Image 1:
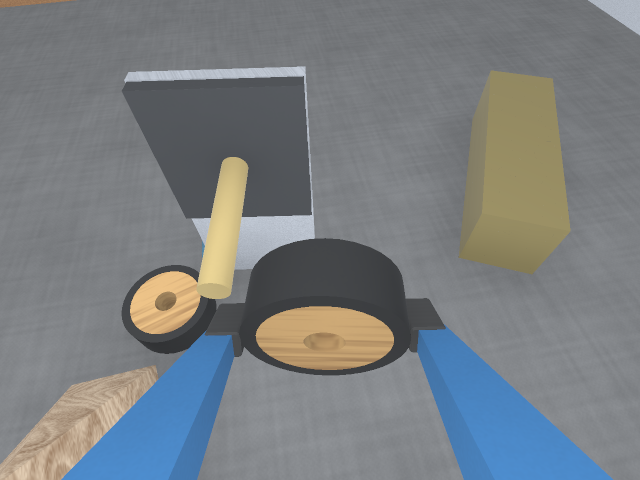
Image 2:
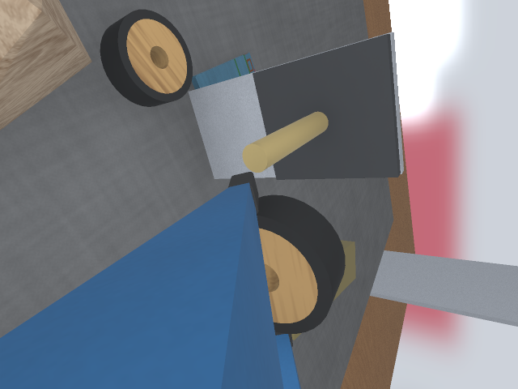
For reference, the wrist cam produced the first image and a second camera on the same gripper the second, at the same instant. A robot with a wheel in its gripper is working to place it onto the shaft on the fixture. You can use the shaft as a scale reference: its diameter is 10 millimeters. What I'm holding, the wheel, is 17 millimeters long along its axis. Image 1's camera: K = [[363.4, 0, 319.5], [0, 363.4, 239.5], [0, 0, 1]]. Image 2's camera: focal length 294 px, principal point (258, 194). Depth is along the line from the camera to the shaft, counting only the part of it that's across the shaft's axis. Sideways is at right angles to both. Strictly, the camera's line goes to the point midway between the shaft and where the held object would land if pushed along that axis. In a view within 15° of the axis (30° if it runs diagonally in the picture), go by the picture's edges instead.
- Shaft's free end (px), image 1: (213, 291)
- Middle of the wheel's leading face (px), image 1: (326, 286)
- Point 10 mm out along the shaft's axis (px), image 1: (208, 323)
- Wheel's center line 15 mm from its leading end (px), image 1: (324, 336)
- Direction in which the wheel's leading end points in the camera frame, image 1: [0.03, -0.75, 0.66]
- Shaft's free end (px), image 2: (254, 158)
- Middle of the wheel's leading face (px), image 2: (285, 249)
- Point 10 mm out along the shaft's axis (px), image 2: (236, 168)
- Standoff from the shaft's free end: 2.5 mm
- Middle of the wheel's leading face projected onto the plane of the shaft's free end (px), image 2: (288, 246)
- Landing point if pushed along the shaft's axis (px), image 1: (325, 279)

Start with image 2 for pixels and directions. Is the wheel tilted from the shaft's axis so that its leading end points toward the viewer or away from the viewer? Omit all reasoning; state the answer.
Away

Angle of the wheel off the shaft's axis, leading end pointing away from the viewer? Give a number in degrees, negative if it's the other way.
7

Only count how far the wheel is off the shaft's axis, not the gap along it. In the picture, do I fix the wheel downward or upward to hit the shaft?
Fix it upward in the picture.

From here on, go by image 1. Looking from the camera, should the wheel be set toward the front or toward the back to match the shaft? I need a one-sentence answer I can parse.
It should be set toward the back.

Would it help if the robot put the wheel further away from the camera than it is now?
Yes

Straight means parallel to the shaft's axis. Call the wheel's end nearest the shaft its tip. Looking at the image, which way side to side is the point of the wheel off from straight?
Right

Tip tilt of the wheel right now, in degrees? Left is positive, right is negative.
-4°
